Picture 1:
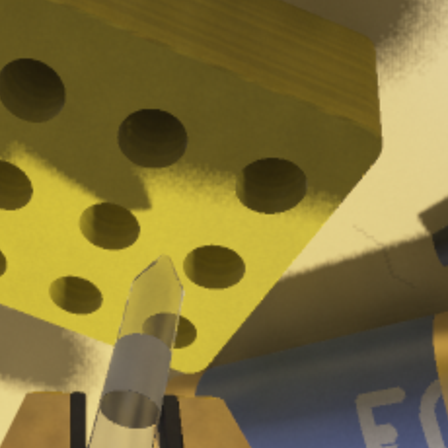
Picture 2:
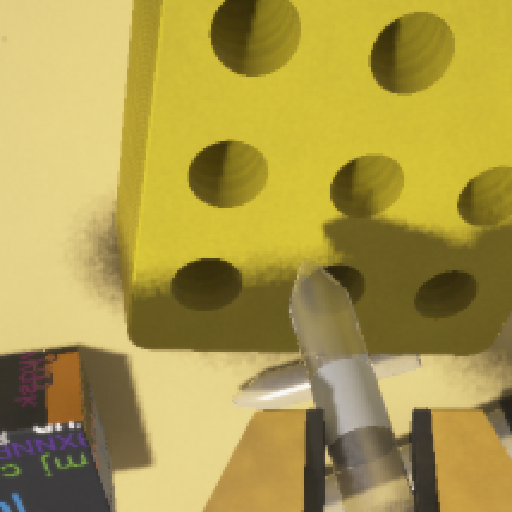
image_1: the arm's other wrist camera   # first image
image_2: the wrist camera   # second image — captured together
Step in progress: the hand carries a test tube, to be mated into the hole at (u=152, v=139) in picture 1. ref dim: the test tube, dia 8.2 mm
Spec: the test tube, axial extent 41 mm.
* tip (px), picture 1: (164, 259)
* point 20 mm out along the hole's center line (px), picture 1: (130, 225)
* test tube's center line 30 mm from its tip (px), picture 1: (130, 406)
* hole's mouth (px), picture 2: (331, 290)
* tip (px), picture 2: (307, 264)
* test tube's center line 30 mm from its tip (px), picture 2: (360, 442)
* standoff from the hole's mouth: 9.4 mm
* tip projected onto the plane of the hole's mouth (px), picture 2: (294, 219)
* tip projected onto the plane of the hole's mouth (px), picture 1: (172, 221)
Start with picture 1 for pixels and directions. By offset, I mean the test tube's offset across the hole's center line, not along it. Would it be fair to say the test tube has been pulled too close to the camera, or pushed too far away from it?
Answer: pushed
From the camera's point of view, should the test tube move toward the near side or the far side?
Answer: Toward the near side.
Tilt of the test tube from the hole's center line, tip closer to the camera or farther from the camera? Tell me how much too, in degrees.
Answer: farther, 2 degrees
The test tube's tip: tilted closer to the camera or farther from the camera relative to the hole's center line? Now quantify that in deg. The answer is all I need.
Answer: farther, 2 degrees
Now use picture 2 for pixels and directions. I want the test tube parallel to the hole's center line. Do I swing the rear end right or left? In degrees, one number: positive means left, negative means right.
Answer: 1
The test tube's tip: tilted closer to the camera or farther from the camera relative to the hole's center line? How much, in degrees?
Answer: closer, 2 degrees
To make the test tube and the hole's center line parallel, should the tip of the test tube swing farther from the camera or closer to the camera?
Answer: farther
